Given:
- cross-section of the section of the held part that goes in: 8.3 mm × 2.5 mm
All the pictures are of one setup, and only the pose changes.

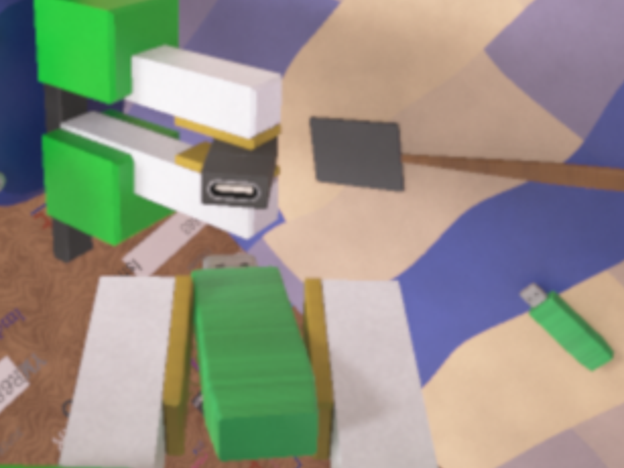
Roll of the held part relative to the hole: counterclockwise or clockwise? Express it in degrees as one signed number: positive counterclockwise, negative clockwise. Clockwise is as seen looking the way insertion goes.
0
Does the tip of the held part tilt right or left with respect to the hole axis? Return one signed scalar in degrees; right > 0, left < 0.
-14
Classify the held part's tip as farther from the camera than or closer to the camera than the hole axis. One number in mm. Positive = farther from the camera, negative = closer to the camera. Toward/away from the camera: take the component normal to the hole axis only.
-0.6
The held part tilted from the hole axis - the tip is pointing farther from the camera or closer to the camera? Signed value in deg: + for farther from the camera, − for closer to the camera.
+5
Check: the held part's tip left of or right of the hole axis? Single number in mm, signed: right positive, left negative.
+2.5
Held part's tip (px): (229, 261)
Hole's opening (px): (233, 190)
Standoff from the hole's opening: 23.6 mm

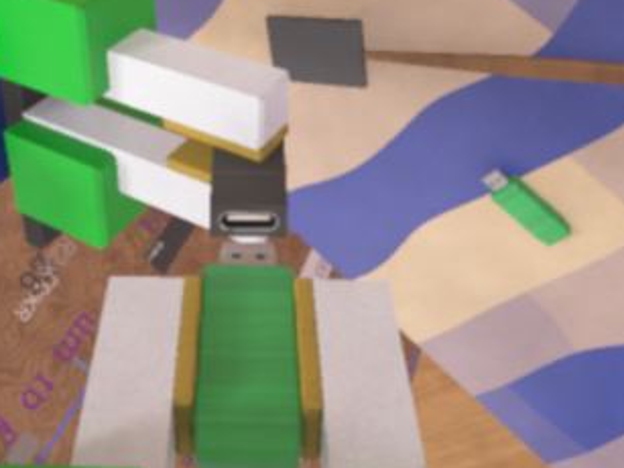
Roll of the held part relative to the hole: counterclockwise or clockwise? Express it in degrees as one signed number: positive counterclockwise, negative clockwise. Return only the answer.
0
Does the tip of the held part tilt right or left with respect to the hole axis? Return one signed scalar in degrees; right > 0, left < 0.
0
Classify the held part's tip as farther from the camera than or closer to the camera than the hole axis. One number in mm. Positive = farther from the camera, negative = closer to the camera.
0.0
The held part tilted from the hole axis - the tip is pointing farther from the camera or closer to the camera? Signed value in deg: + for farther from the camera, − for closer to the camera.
0
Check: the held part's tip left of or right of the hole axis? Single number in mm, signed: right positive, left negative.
0.0
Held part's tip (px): (248, 247)
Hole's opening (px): (248, 221)
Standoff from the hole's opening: 5.9 mm

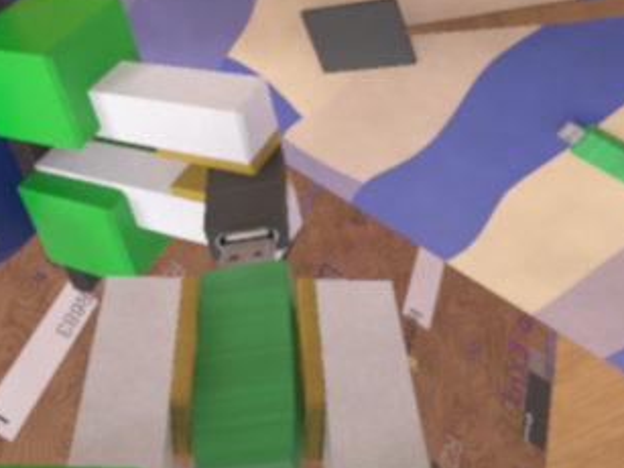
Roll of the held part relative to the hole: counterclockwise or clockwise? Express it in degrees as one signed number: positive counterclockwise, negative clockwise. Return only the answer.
0
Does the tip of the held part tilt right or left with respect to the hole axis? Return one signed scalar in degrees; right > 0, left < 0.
0
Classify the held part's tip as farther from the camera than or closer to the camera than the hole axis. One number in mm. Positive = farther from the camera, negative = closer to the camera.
+0.2
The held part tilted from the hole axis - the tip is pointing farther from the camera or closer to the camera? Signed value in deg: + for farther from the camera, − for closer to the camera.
0
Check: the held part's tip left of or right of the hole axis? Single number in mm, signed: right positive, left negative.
+0.2
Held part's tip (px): (248, 246)
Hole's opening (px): (246, 239)
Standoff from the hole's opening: 1.4 mm

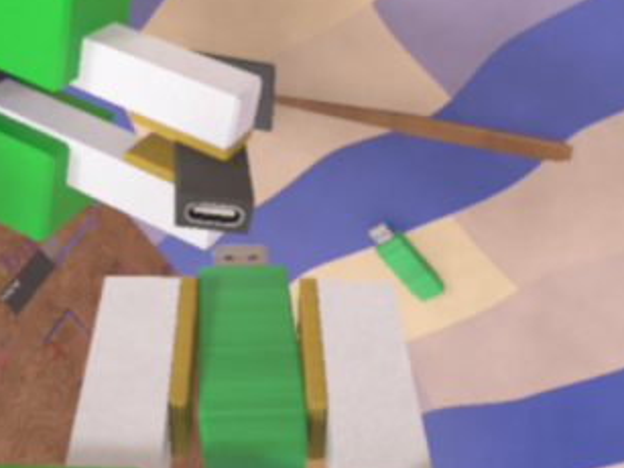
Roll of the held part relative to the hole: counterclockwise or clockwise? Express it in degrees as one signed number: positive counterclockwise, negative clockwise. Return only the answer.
+11
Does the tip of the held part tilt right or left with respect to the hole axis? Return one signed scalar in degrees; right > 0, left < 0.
+2
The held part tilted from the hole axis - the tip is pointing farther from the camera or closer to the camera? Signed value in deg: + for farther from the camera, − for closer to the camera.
-1
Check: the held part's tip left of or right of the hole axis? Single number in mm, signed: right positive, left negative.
+3.5
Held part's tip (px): (239, 249)
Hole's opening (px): (214, 214)
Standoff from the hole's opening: 9.2 mm
